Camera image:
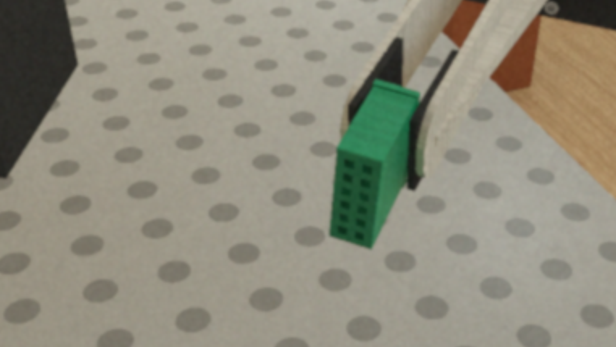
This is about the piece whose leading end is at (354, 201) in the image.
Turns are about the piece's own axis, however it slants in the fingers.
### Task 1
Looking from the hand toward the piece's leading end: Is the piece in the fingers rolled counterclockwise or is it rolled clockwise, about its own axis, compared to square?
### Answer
counterclockwise
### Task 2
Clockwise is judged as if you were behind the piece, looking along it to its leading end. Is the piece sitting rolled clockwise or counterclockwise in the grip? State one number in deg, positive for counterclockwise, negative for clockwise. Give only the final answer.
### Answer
+5
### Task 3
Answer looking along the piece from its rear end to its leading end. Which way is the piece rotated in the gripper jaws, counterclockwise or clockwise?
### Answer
counterclockwise
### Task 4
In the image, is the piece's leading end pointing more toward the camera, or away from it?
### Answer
toward
